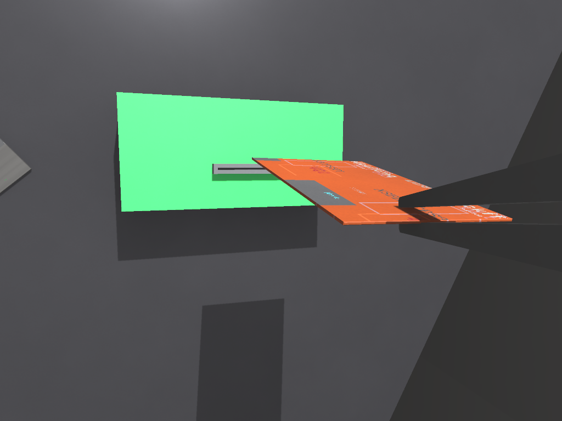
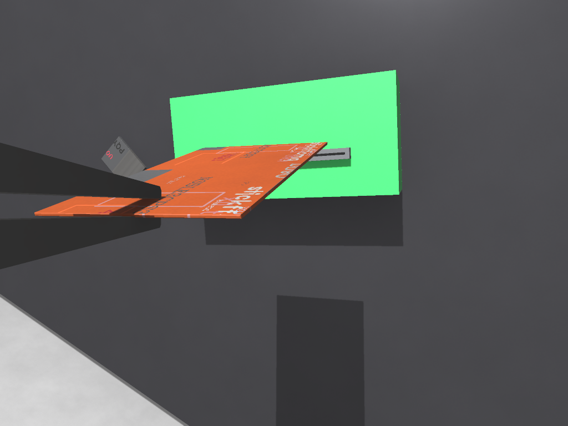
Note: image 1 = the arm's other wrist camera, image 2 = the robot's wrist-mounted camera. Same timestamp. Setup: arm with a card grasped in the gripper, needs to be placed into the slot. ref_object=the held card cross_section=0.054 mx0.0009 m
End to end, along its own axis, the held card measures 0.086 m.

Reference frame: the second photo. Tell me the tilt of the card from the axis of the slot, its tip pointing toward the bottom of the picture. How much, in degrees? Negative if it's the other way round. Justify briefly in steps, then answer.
Tip at [262, 146]
50 mm back along its center line: [204, 175]
If it were straight, that would be at [200, 142]
The difference has a component of 33.6 px toward the bottom of the picture
At about 3.41 px/mm, that's 33.6 / 3.41 = 9.9 mm
Its tail end leans asin(9.9 / 50) = 11° that way, so its tip points toward the top of the picture
Answer: -11

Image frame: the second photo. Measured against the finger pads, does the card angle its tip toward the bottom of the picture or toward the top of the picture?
Up

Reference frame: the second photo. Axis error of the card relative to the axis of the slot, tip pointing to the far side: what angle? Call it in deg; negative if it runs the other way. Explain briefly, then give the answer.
Tip at [262, 146]
50 mm back along its center line: [204, 175]
If it were straight, that would be at [200, 142]
The difference has a component of 2.7 px to the near side
At about 3.0 px/mm, that's 2.7 / 3.0 = 0.9 mm
Its tail end leans asin(0.9 / 50) = 1° that way, so its tip points to the far side
Answer: 1

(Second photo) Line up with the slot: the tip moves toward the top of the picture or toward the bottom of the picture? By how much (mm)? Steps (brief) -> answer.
Tip at [262, 146], slot at [295, 156]
Gap along the axis ≈ 58.6 mm
Pushed straight in, it lands at [301, 148]
Its miss has a component of 8.3 px toward the top of the picture
Scale that way ≈ 1.86 px/mm
Offset = 8.3 / 1.86 = 4.5 mm
Answer: Down, 4.5 mm

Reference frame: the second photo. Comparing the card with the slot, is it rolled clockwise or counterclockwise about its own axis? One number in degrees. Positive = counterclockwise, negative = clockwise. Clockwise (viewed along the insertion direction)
-2

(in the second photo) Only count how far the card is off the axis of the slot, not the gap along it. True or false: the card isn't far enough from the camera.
True

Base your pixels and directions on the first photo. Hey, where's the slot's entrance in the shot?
[263, 168]

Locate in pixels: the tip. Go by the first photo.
[309, 160]

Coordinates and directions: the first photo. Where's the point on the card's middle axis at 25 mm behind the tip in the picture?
[333, 172]

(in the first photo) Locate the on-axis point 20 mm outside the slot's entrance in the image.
[274, 168]

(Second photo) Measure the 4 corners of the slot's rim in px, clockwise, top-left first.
[251, 158], [342, 152], [343, 154], [251, 160]

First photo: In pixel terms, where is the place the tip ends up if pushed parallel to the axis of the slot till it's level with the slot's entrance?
[270, 161]

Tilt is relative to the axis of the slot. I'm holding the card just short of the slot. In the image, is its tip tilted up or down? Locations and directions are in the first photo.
Up

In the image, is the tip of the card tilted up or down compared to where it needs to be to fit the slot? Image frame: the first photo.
up

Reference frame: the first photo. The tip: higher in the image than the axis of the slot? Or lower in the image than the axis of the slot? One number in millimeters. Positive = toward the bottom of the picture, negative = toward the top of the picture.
-4.1
